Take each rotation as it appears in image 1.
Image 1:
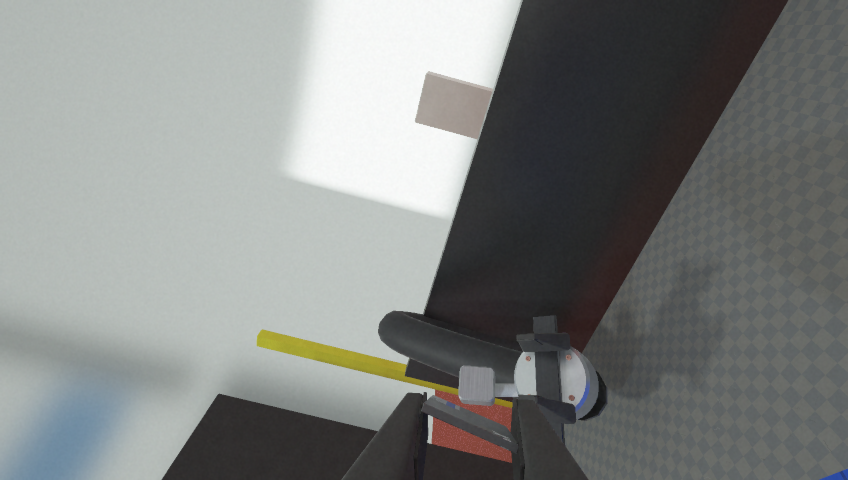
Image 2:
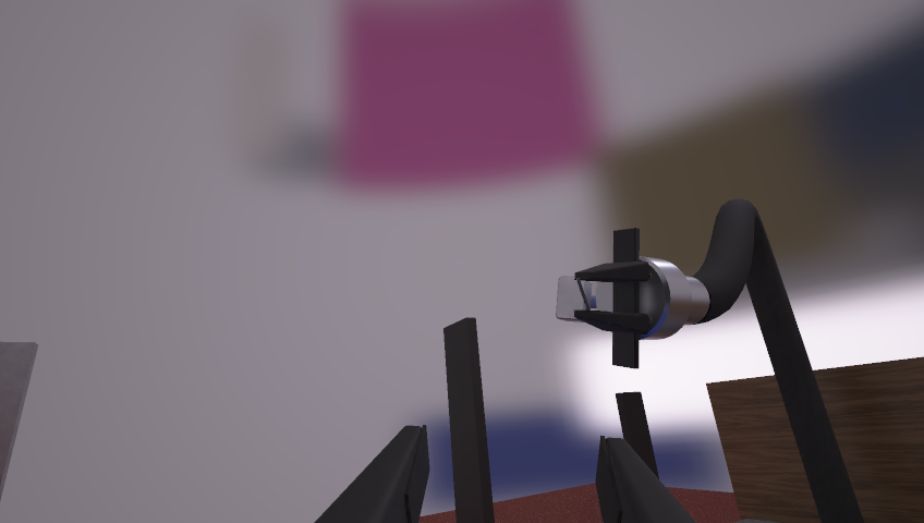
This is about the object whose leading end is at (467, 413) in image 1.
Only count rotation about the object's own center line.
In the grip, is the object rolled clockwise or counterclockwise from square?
clockwise
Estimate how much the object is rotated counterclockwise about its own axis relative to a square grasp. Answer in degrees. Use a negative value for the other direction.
-19
